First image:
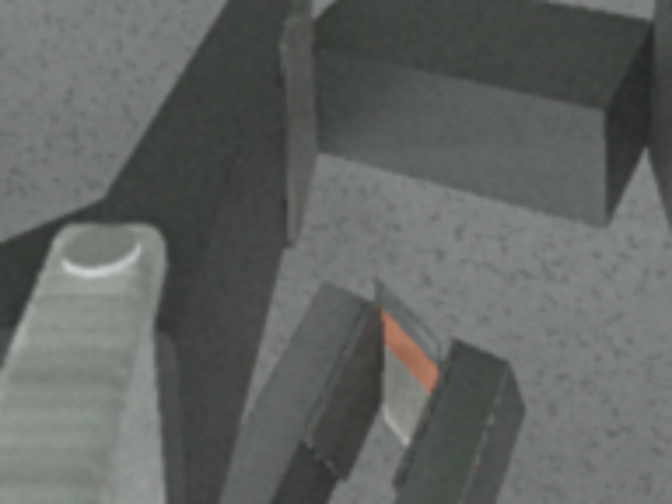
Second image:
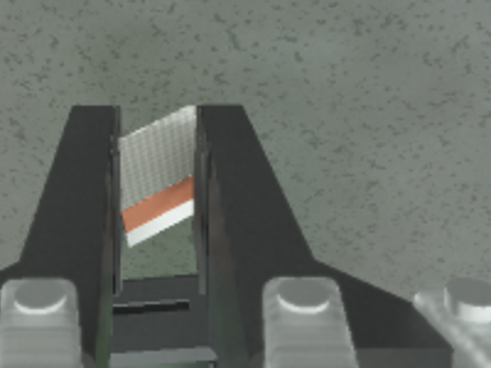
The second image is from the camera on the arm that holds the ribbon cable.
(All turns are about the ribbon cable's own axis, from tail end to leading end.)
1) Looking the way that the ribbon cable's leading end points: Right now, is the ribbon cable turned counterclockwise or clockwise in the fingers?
Counterclockwise

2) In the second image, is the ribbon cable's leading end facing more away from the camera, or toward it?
Away
